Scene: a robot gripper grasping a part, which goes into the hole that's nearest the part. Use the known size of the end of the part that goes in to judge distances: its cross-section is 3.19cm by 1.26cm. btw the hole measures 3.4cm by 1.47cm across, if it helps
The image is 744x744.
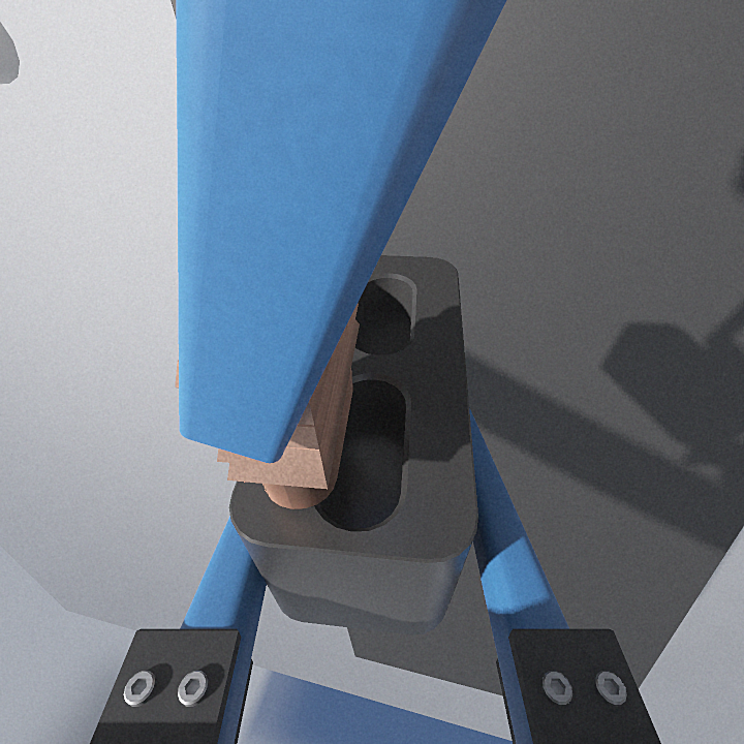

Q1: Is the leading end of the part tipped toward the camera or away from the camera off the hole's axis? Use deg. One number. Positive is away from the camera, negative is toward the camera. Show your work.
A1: Leading end at x=313, y=432
10 mm back along its center line: x=306, y=399
If it were straight, that would be at x=306, y=397
The difference has a component of 1.5 px toward the camera
At about 4.28 px/mm, that's 1.5 / 4.28 = 0.4 mm
Its rear end leans asin(0.4 / 10) = 2° that way, so its leading end points away from the camera
=> 2
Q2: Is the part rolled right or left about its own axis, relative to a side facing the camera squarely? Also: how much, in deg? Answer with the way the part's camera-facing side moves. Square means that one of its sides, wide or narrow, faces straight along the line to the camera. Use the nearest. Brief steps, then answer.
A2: Across its leading end, its midline runs from x=282, y=430 to x=344, y=435
Square to the camera, that would run from x=282, y=440 to x=344, y=425
So it's rolled about 21° left
=> left, 21°
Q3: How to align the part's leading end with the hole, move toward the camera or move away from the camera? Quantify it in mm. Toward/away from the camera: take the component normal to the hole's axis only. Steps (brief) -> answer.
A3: Leading end at x=313, y=432, hole at x=365, y=439
Gap along the axis ≈ 1.2 mm
Pushed straight in, it lands at x=314, y=436
Its miss has a component of 9.6 px away from the camera
Scale that way ≈ 4.24 px/mm
Offset = 9.6 / 4.24 = 2.3 mm
=> toward, 2.3 mm
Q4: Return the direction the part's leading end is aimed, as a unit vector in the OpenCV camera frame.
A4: [0.02, 0.69, 0.73]
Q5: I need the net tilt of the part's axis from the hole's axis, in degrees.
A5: 2°
